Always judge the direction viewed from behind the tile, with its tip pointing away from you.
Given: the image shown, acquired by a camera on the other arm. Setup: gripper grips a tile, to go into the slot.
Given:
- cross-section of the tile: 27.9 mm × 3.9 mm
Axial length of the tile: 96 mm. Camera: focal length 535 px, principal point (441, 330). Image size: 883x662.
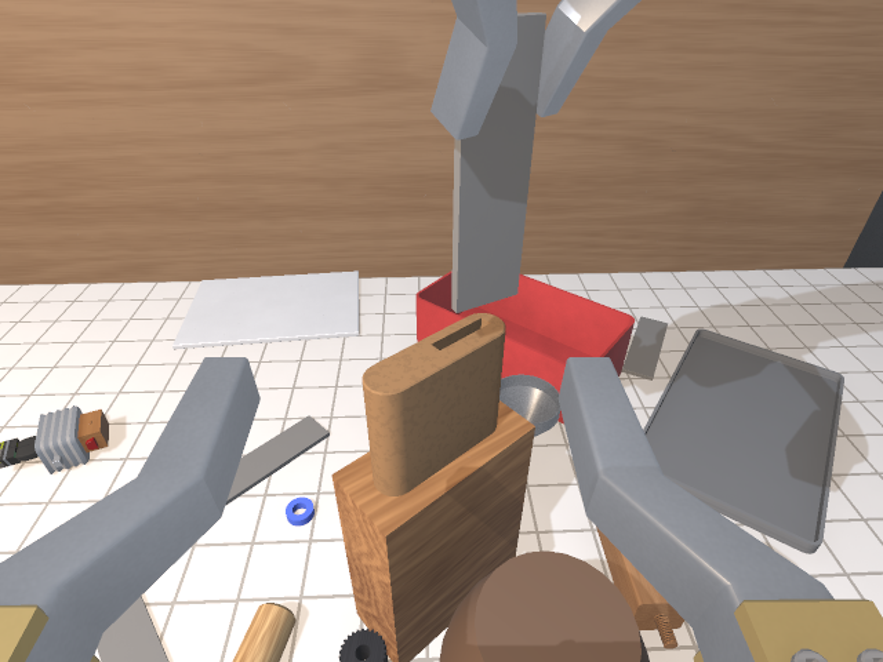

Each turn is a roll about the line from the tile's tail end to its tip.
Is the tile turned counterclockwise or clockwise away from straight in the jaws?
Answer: clockwise
